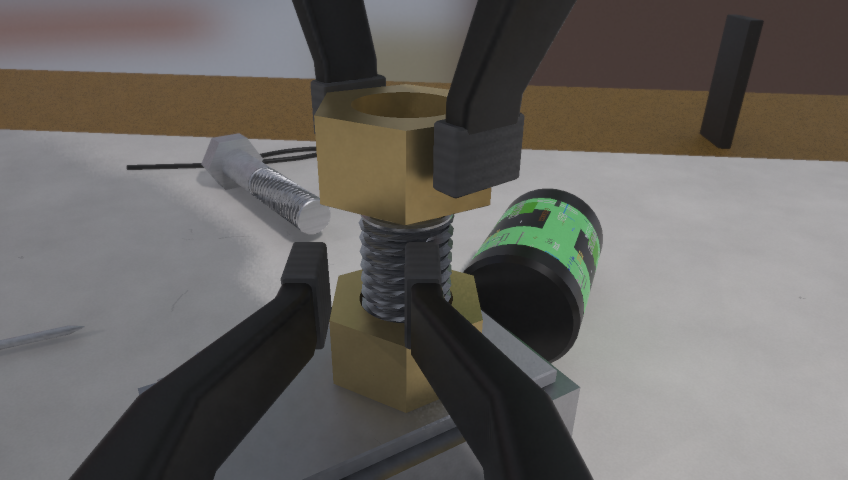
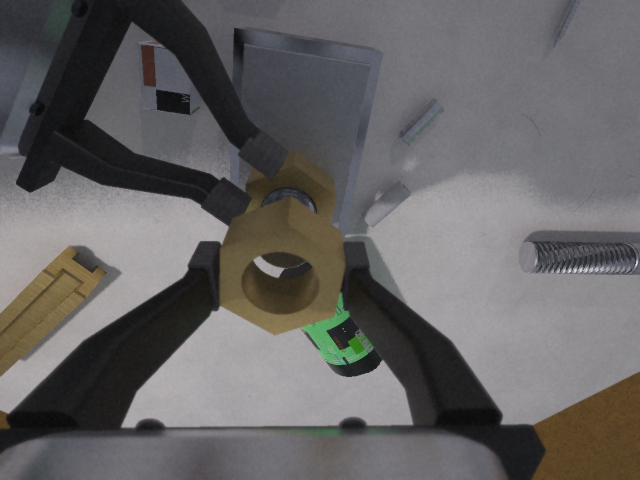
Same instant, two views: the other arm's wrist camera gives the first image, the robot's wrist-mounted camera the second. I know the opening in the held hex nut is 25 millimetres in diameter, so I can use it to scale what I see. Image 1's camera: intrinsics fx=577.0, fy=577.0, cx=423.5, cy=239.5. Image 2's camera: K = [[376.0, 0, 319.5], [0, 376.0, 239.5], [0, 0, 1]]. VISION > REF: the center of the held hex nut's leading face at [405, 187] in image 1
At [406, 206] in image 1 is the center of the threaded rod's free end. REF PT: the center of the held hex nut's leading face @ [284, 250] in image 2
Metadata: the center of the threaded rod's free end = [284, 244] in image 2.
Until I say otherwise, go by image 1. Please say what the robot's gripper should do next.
It's lined up and straight, so guide it straight on.
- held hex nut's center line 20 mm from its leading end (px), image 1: [405, 105]
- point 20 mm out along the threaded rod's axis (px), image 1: [406, 127]
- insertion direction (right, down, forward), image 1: [-0.02, 0.90, 0.45]
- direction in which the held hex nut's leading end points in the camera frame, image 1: [-0.02, 0.90, 0.45]
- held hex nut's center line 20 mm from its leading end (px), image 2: [280, 284]
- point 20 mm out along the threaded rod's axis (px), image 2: [281, 275]
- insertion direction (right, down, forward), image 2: [-0.02, -0.51, 0.86]
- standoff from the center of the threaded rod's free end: 5.0 mm
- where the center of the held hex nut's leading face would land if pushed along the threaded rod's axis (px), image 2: [285, 243]
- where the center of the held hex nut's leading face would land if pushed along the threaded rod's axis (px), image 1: [405, 206]

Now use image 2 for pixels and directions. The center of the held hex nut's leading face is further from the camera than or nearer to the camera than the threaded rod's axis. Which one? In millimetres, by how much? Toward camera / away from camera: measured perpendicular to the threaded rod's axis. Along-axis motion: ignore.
nearer, 0.2 mm

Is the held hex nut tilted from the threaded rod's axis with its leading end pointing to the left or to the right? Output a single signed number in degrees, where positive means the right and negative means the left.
0
